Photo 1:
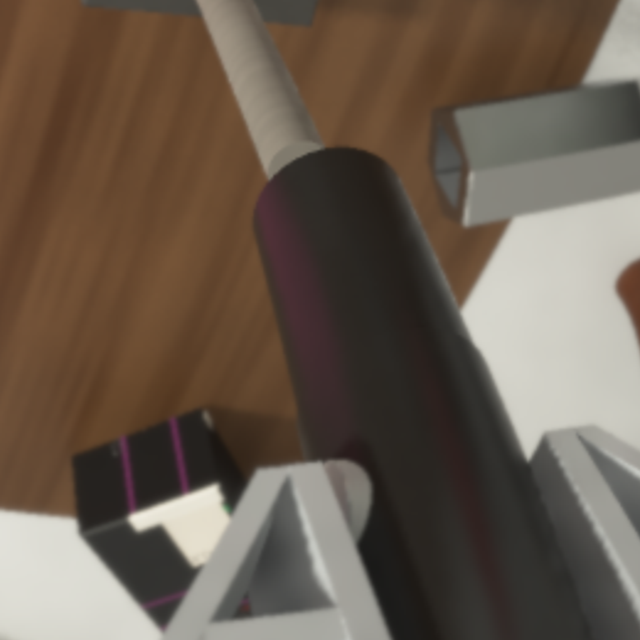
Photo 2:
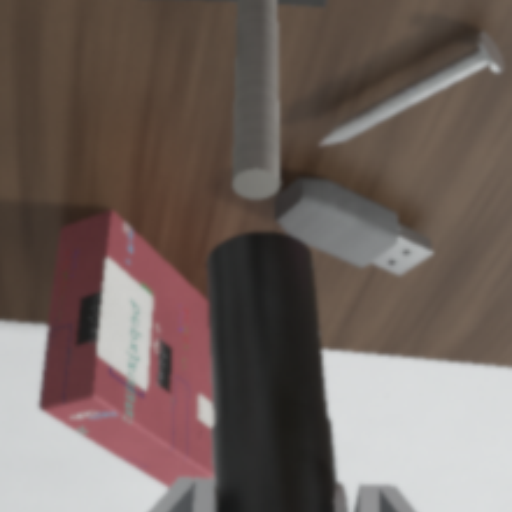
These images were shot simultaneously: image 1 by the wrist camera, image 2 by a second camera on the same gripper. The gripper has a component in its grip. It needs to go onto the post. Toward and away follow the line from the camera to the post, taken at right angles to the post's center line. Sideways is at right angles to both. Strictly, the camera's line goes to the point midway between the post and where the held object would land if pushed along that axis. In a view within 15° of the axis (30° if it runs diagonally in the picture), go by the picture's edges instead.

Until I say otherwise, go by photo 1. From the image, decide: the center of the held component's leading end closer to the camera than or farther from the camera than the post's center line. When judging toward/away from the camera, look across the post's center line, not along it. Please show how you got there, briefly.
Photo 1: leading end at [328, 212], post at [299, 168]
Photo 2: leading end at [259, 259], post at [256, 184]
Let g be the gap along the axis, d the offset away from photo 1's camera, and s the offset to the right in photo 1
s ≈ 0.8 mm
In photo 1 it looks 4.1 mm out along the axis: 0.62 g + 0.78 d - 0.01 s = 4.1
In photo 2 it looks 8.8 mm out along the axis: 0.77 g - 0.55 d + 0.32 s = 8.8
Solving: g = 9.5 mm, d = -2.3 mm
Answer: Closer
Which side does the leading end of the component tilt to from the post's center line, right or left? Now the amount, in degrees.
Right, 2°
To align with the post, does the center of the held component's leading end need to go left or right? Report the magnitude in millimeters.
Left, 0.8 mm
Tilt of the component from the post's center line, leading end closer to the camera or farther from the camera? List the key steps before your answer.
If it were straight, the component would be seen about 41° from end-on
It's seen about 38° from end-on
Its back end leans 41 - 38 = 3° closer to the camera, so its leading end points farther from the camera
Answer: Farther
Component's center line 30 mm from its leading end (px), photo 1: [426, 508]
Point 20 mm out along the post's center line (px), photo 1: [363, 326]
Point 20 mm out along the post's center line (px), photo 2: [255, 327]
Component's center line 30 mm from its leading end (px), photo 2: [277, 507]
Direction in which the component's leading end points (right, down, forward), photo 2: [-0.07, -0.90, 0.42]
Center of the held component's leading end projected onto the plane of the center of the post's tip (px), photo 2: [259, 196]
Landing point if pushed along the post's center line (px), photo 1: [299, 145]
